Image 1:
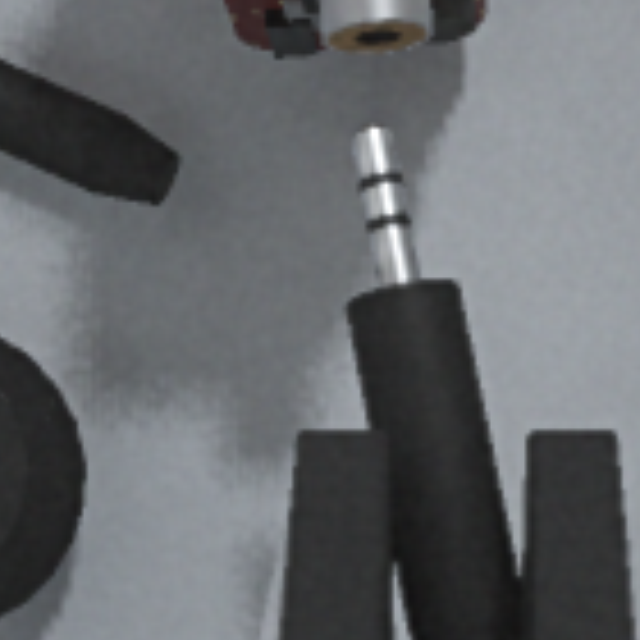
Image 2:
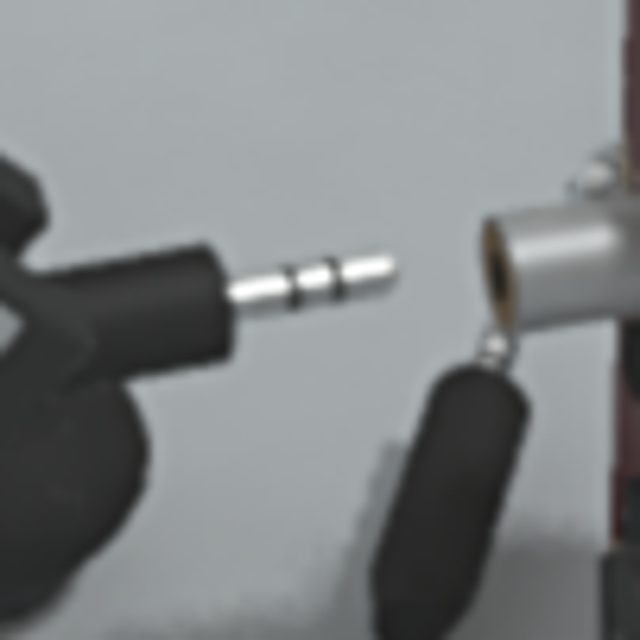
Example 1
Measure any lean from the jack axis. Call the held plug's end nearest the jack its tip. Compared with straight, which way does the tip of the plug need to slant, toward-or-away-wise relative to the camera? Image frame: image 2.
Toward the camera
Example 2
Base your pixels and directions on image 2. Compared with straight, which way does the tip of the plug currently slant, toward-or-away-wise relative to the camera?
Away from the camera
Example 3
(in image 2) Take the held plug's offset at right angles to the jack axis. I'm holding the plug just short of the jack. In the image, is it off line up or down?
up
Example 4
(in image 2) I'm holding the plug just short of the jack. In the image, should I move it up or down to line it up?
down
